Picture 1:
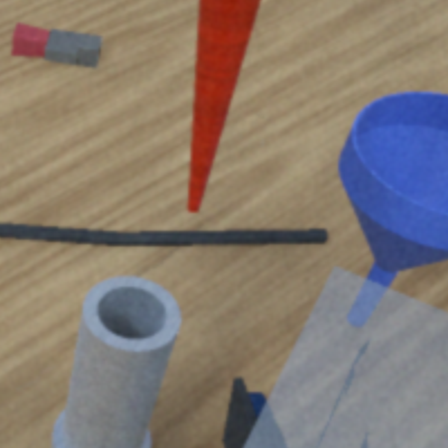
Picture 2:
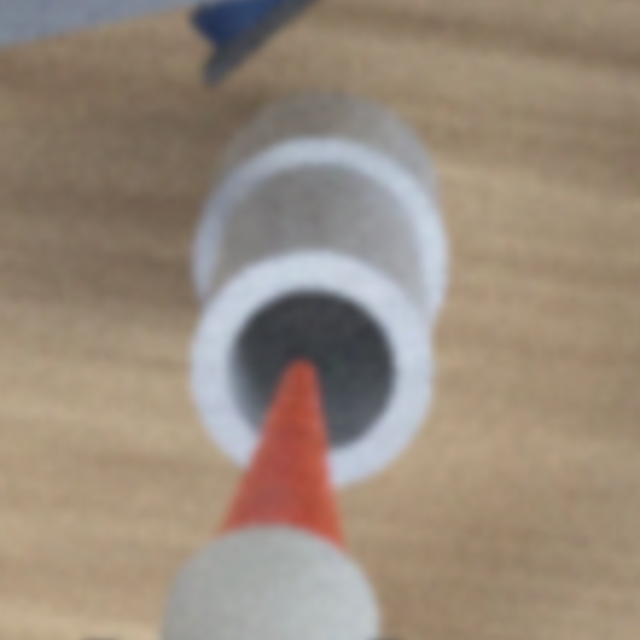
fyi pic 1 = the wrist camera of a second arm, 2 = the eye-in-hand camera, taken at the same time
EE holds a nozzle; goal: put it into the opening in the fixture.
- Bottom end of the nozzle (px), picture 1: (193, 209)
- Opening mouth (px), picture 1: (131, 312)
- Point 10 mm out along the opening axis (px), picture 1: (140, 275)
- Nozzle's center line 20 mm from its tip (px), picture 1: (213, 93)
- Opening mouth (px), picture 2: (311, 371)
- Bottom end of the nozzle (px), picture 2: (300, 376)
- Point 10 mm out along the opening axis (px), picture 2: (309, 401)
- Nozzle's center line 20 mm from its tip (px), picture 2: (288, 478)
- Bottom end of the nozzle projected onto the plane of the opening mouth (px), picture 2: (308, 292)
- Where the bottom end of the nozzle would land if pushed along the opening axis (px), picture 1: (159, 329)

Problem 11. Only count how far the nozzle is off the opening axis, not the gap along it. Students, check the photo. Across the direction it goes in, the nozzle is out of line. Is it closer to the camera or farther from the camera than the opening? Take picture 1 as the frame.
Closer

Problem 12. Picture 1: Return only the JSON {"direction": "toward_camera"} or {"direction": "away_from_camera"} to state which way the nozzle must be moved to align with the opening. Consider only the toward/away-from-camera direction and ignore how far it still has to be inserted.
{"direction": "away_from_camera"}

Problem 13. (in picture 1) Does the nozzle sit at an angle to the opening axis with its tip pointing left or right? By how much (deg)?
5 degrees right

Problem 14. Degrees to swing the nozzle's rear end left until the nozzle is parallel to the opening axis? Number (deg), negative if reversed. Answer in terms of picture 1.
-5

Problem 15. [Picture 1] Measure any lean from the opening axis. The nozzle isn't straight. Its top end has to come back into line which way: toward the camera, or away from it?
toward

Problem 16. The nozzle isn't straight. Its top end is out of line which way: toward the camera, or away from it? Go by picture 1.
away
